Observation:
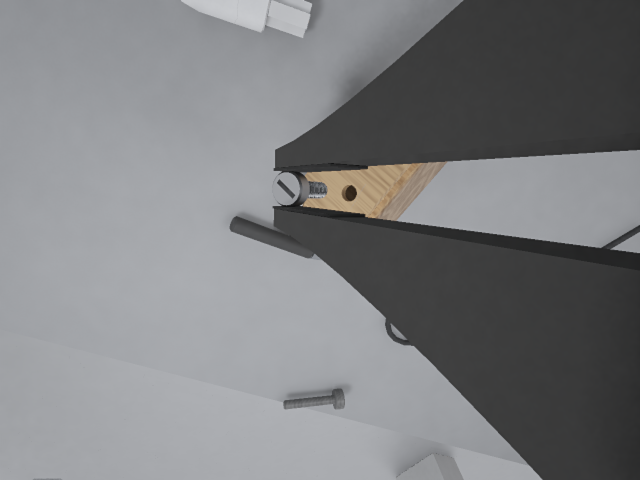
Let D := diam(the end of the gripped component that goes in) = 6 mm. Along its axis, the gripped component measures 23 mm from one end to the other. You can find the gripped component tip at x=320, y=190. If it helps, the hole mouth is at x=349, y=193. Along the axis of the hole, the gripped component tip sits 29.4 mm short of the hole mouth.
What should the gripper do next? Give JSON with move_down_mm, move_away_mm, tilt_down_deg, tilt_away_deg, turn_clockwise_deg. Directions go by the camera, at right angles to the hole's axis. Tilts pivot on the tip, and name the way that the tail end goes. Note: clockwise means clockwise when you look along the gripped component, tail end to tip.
{"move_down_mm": 0.9, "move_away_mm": 1.9, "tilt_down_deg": 0, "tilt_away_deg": 0, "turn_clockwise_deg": 0}
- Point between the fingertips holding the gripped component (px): x=288, y=188
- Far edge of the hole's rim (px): x=341, y=193
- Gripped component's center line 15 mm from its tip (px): x=299, y=189
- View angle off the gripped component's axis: 29°
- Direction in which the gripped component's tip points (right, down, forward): [0.48, -0.10, 0.87]
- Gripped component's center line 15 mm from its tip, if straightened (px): x=299, y=189
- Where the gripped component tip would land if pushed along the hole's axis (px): x=353, y=191
